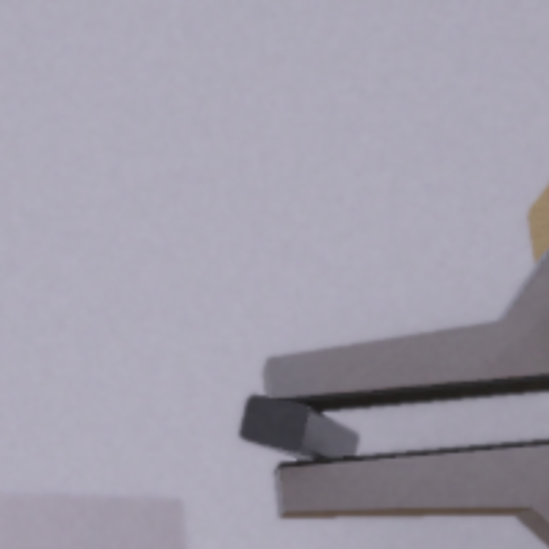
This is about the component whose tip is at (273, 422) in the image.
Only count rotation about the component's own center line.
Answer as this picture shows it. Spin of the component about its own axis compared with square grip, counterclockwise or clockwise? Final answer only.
Clockwise
